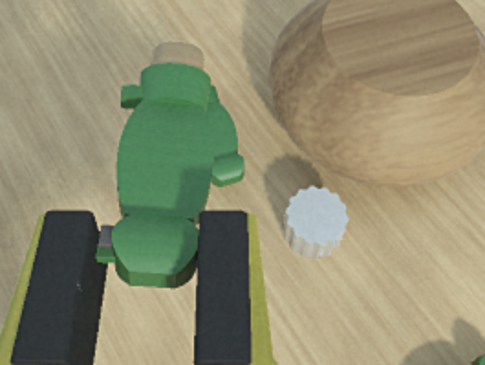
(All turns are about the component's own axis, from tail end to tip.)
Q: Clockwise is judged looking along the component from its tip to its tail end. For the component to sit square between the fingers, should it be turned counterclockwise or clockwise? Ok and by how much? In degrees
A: clockwise, 5 degrees

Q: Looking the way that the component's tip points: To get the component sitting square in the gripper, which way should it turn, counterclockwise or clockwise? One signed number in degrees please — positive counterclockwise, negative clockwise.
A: 5
